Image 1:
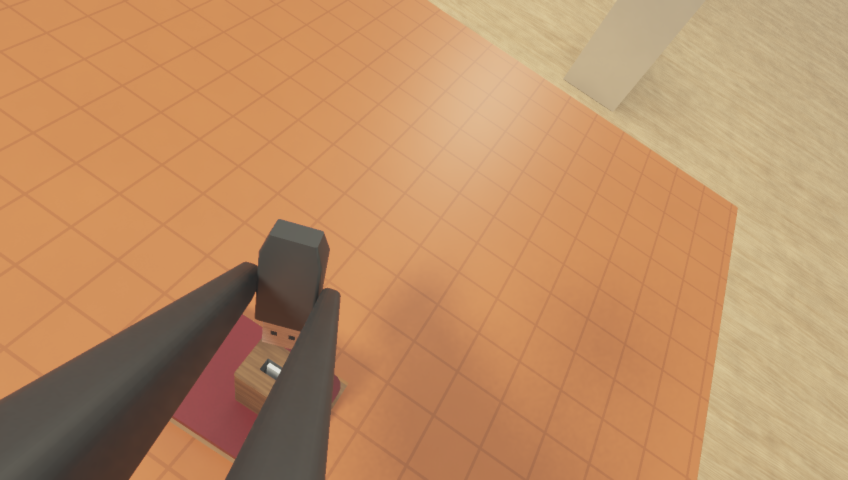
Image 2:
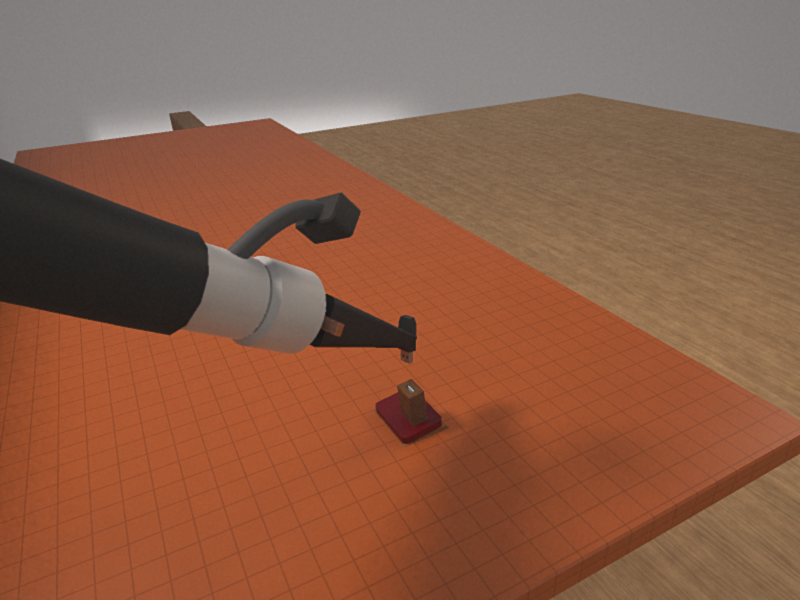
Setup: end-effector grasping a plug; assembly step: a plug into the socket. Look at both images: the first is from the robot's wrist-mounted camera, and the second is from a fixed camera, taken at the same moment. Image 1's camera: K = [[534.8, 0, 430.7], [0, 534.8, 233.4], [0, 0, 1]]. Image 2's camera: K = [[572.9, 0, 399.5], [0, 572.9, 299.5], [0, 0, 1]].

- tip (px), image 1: (283,341)
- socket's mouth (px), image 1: (278,373)
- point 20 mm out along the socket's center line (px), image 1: (282,356)
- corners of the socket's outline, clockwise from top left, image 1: (268,358), (297,377), (289,389), (259,369)
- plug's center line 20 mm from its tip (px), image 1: (289,297)
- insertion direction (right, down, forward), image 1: [-0.29, 0.48, 0.83]
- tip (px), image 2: (406,361)
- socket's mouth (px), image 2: (410,388)
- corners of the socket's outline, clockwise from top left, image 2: (404,386), (409,384), (415,390), (411,392)
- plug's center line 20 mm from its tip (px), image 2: (407,341)
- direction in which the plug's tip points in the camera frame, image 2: [-0.02, 0.96, 0.27]
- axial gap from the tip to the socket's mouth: 31.9 mm
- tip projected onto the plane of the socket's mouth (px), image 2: (410,387)
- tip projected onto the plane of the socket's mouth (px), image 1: (277,369)

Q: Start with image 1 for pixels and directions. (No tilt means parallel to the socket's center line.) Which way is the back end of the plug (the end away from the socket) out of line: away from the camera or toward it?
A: Away from the camera

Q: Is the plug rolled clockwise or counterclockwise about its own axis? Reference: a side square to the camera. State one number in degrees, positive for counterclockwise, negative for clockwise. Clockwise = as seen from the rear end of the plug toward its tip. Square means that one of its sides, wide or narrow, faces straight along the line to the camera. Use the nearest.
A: -13.2

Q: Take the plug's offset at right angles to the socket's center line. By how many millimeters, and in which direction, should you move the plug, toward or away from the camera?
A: 1.1 mm toward the camera

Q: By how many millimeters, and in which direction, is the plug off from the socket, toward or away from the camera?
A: 1.1 mm away from the camera

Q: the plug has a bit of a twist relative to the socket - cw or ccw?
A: ccw

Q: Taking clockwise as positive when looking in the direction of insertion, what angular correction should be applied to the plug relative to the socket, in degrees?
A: 16.0°

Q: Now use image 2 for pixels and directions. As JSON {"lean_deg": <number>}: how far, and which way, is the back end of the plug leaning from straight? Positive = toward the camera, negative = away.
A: {"lean_deg": -15.6}

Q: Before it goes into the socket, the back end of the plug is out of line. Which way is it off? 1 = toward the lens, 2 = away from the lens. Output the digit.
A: 2

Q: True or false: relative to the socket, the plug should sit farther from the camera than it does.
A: False
